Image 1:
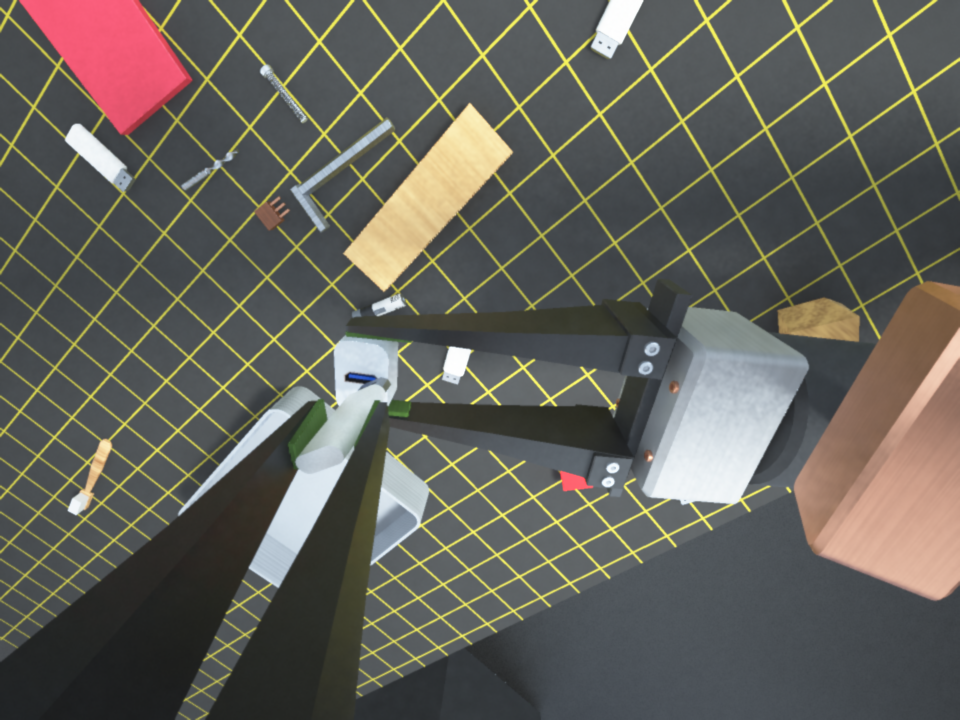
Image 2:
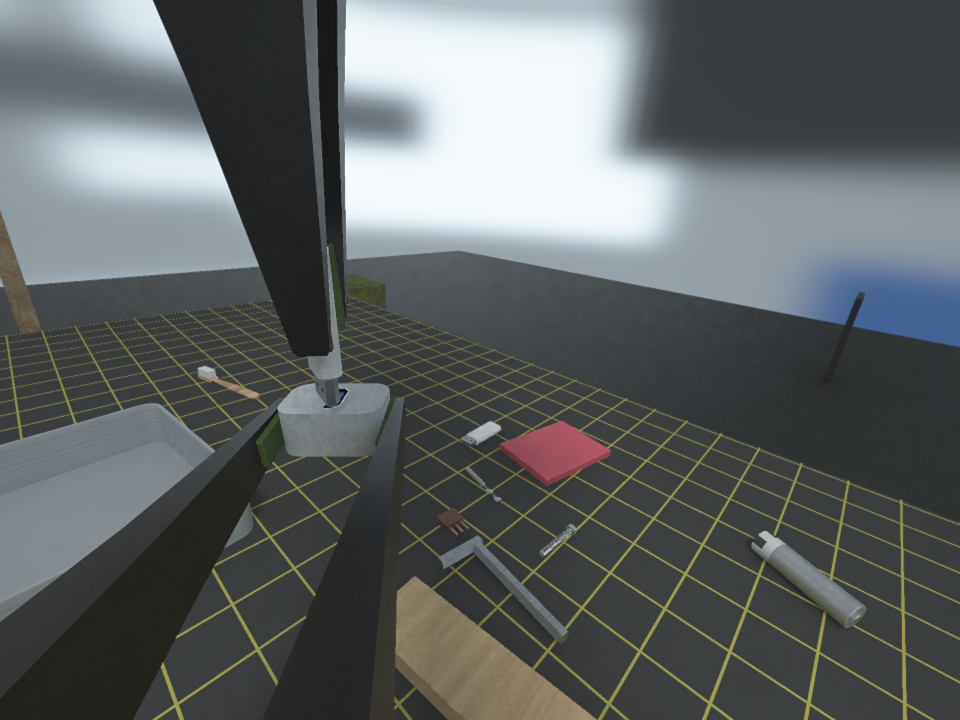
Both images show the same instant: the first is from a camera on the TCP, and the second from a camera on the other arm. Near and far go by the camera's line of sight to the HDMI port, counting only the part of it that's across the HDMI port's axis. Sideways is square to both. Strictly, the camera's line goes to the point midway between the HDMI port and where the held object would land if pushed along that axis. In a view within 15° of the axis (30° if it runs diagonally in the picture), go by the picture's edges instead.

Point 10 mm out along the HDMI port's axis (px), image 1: [353, 390]
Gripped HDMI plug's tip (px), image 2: [328, 397]
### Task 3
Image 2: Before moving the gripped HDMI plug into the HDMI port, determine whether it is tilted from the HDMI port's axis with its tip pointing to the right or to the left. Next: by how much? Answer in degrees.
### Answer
1° left
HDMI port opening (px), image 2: [337, 397]
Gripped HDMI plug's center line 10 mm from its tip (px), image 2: [325, 368]
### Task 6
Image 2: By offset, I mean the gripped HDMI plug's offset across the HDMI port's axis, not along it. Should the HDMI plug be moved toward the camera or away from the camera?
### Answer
away from the camera
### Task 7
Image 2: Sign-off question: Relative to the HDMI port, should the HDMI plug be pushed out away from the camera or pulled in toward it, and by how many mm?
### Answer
Out away from the camera, 6 mm
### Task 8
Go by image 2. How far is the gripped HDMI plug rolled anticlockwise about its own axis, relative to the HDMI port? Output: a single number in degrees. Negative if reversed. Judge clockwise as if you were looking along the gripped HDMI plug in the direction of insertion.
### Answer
34
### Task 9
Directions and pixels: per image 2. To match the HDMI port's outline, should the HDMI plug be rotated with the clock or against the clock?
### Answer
with
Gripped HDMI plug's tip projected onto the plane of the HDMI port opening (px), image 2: [330, 406]
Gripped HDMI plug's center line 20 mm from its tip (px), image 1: [354, 412]
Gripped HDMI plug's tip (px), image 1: [374, 385]
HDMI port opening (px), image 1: [361, 378]
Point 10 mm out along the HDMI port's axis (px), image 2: [333, 370]
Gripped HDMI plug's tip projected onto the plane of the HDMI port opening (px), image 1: [377, 381]
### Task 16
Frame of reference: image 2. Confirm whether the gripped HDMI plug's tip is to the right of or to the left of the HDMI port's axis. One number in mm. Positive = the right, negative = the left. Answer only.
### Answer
-3
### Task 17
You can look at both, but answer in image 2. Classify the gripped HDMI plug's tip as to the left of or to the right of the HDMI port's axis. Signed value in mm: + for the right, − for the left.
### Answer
-3
